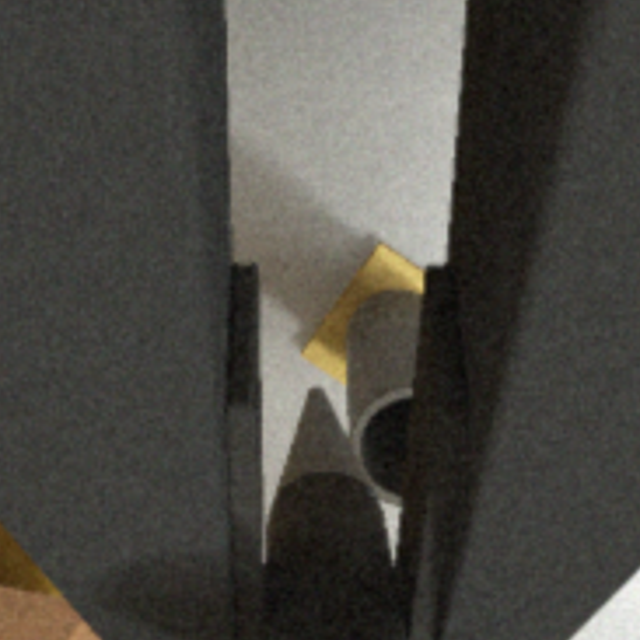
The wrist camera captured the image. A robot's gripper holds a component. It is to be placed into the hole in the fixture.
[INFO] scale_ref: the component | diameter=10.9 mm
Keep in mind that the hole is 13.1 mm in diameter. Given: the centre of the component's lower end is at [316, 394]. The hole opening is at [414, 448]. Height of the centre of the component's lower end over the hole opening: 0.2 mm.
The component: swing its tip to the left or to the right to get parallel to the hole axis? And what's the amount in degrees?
Right, 2°
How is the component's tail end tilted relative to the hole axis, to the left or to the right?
Right
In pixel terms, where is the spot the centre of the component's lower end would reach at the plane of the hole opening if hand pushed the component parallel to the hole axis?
[316, 394]
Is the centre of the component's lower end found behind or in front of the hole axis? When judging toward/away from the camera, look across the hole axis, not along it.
In front
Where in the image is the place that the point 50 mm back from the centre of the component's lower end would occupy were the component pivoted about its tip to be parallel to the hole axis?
[309, 573]
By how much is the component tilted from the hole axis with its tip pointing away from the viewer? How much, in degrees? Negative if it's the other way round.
1
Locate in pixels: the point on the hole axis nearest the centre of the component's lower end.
[414, 448]
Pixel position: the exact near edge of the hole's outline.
[411, 396]
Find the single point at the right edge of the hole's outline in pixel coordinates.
[468, 445]
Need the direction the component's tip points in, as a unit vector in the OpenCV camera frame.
[0.00, -0.42, 0.91]
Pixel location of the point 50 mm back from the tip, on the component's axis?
[328, 562]
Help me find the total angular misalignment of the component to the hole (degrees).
2°
